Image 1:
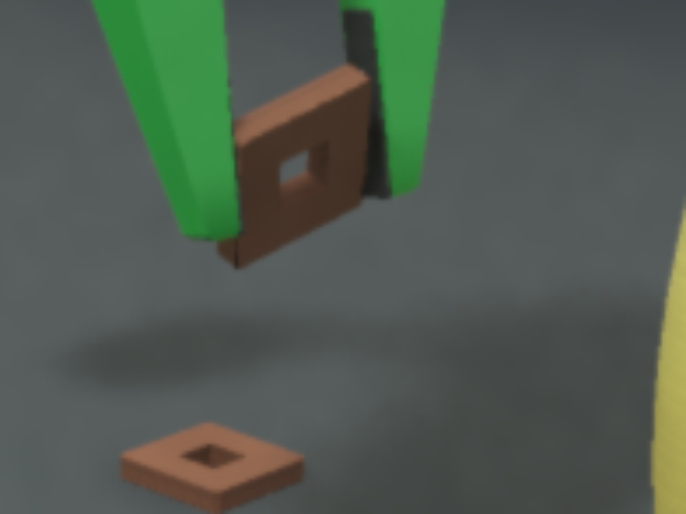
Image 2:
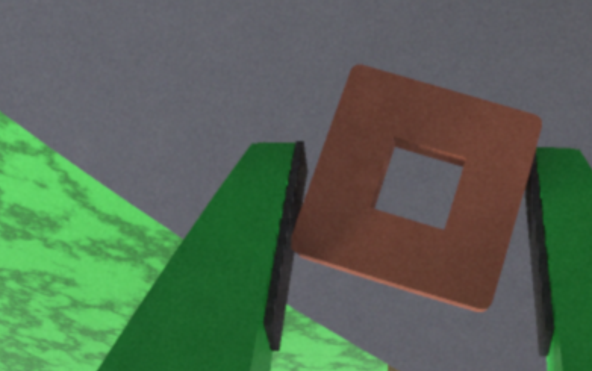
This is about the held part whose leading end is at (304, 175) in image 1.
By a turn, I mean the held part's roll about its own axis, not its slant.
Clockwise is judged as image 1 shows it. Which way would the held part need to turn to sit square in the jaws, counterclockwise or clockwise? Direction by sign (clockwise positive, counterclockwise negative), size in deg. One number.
16

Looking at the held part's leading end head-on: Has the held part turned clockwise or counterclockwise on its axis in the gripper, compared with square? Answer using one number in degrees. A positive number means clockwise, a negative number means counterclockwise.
-16

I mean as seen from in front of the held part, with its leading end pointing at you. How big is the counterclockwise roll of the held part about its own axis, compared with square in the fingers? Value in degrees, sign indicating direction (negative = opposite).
16
